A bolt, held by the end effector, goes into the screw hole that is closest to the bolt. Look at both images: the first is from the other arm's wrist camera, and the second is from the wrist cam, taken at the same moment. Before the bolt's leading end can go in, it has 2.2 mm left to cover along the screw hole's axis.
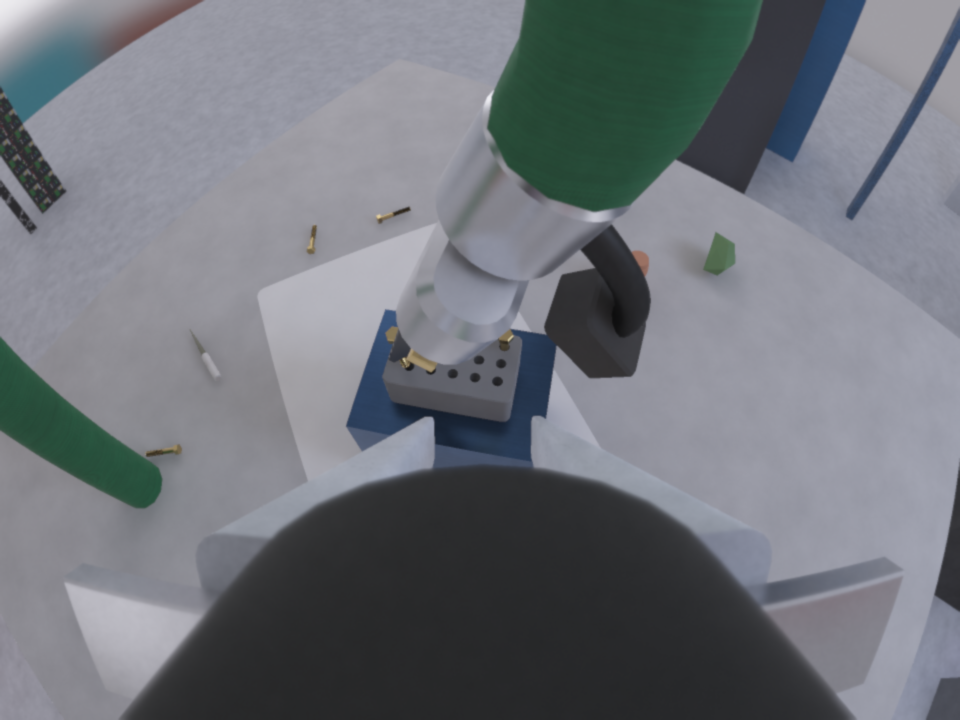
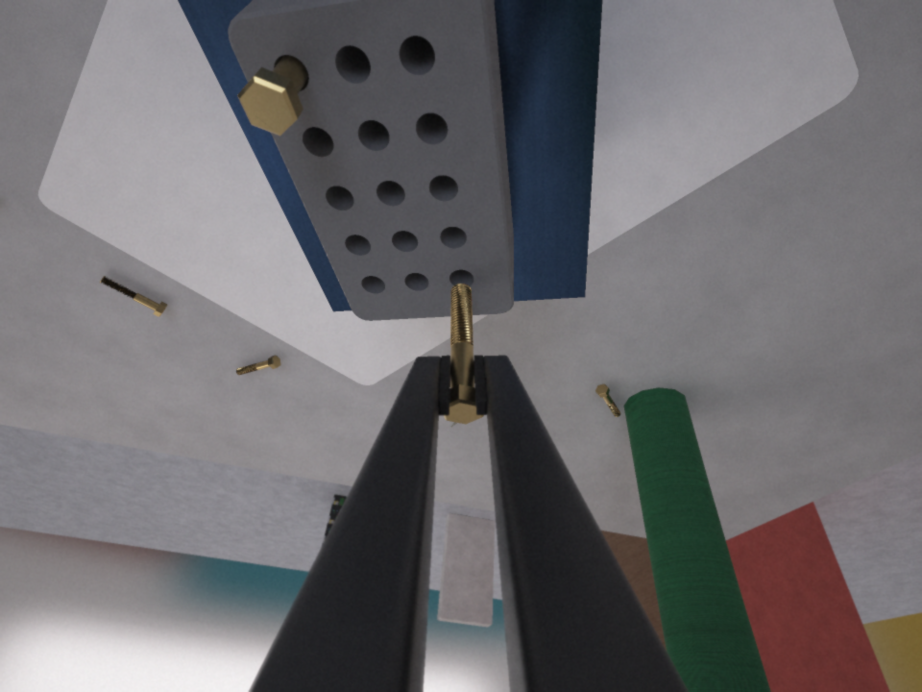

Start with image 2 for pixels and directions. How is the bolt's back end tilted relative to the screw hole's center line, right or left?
right
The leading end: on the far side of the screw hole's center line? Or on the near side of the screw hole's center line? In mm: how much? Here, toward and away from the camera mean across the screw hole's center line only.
far side, 2 mm
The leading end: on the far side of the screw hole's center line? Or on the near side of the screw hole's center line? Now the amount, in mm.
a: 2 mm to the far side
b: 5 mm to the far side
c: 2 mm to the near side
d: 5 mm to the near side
a
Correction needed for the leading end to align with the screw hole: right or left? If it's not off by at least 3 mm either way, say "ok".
ok
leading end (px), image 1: [405, 363]
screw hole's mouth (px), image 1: [409, 366]
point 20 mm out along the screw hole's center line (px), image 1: [405, 350]
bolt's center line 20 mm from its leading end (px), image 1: [400, 349]
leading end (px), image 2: [461, 290]
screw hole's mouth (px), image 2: [461, 279]
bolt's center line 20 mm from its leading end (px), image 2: [461, 344]
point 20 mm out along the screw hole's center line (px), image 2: [456, 331]
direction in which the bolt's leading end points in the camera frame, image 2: [-0.01, -0.77, 0.64]
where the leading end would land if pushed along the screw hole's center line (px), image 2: [461, 285]
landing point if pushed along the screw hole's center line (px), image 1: [405, 365]
